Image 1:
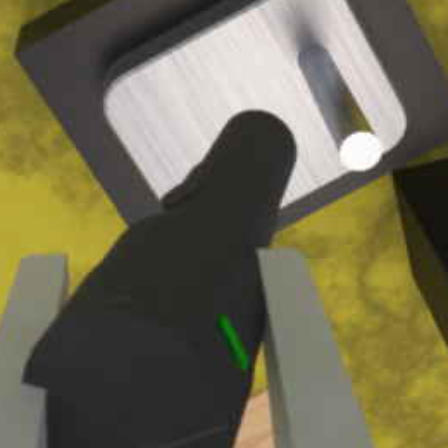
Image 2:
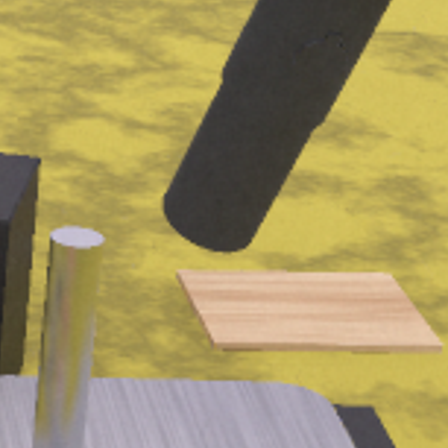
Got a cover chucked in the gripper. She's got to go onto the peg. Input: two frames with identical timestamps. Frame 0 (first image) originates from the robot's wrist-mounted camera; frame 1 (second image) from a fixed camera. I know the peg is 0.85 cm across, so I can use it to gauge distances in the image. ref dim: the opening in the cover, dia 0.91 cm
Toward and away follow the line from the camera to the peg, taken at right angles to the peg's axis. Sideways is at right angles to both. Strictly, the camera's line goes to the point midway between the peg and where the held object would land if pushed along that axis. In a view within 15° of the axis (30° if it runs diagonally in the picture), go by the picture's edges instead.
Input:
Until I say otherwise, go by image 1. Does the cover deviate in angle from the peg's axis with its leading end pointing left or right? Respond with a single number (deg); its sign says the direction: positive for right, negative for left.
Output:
15

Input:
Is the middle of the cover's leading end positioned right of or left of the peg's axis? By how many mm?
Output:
18.3 mm left

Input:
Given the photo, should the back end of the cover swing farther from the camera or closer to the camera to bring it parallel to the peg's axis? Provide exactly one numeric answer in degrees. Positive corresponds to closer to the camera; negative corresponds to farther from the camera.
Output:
-18

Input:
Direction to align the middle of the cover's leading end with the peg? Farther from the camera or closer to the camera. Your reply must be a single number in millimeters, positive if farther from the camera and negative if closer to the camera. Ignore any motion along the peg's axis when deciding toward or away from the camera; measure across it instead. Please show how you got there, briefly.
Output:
Image 1: leading end at (258, 147), peg at (361, 151)
Image 2: leading end at (207, 219), peg at (77, 237)
Let g be the gap along the axis, d the offset away from image 1's camera, and s the offset to the right in image 1
s ≈ -18.3 mm
In image 1 it looks -8.4 mm out along the axis: 0.59 g + 0.8 d + 0.07 s = -8.4
In image 2 it looks 4.3 mm out along the axis: 0.93 g + 0.37 d - 0.02 s = 4.3
Solving: g = 11.0 mm, d = -17.0 mm
Answer: 17.0
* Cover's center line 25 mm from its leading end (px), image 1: (228, 207)
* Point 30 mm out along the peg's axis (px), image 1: (413, 253)
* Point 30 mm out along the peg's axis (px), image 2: (94, 54)
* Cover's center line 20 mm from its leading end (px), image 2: (261, 117)
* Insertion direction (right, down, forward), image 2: [-0.05, 0.91, 0.42]
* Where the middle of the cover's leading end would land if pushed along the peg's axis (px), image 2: (199, 287)
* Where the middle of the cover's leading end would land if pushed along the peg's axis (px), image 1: (248, 116)

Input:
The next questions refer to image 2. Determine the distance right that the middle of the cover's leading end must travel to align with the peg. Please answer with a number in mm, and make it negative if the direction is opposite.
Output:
-19.4

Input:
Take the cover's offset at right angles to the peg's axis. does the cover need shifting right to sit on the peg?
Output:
no
